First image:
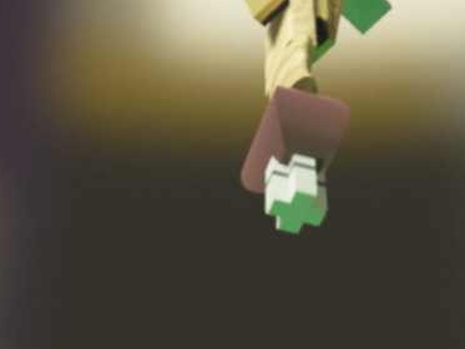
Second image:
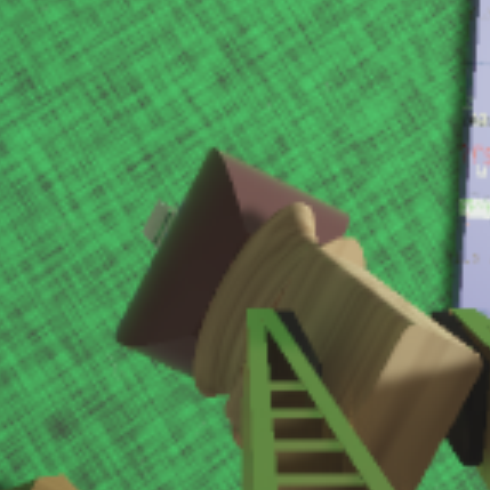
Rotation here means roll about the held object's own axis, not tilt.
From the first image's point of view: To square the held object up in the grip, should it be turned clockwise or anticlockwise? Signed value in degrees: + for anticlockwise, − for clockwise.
-26.7

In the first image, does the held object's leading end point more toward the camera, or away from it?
Toward
